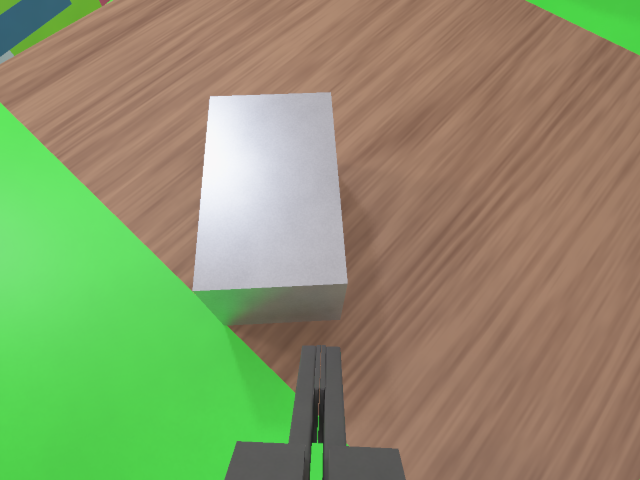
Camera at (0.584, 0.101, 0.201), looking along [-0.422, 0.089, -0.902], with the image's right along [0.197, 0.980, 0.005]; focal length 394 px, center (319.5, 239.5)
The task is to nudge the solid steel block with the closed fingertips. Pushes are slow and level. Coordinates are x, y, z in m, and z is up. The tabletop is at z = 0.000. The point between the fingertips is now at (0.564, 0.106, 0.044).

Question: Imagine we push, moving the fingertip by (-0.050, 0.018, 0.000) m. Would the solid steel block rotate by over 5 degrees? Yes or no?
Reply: Yes

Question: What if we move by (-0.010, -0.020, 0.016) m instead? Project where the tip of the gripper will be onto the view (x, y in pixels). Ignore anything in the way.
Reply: (259, 345)

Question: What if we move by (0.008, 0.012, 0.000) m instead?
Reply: (356, 382)

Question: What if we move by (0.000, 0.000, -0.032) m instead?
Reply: (320, 377)

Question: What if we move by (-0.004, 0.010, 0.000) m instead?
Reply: (343, 351)

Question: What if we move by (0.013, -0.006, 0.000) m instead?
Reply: (311, 409)

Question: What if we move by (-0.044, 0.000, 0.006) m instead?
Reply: (299, 257)
